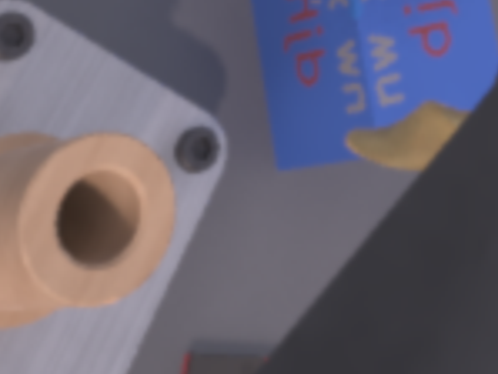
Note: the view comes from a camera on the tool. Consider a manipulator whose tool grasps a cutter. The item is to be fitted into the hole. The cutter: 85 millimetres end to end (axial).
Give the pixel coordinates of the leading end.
(371, 143)

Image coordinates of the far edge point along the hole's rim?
(143, 210)

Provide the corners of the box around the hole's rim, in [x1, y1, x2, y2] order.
[58, 169, 143, 264]

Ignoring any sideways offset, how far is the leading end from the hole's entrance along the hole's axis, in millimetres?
19.4 mm

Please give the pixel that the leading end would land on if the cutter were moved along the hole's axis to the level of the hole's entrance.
(280, 158)

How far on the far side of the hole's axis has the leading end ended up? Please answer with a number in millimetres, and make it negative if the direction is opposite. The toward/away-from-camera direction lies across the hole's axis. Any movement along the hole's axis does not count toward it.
24.1
